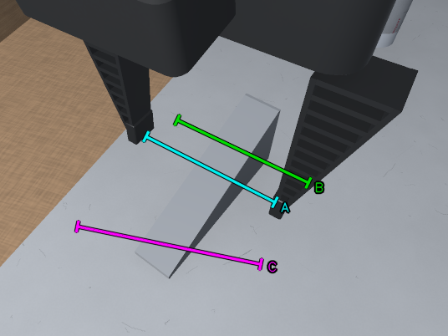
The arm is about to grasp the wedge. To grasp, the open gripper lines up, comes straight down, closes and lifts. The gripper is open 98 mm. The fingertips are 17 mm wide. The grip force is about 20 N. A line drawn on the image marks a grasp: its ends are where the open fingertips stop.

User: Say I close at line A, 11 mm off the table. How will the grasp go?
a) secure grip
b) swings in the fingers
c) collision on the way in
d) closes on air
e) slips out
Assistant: a
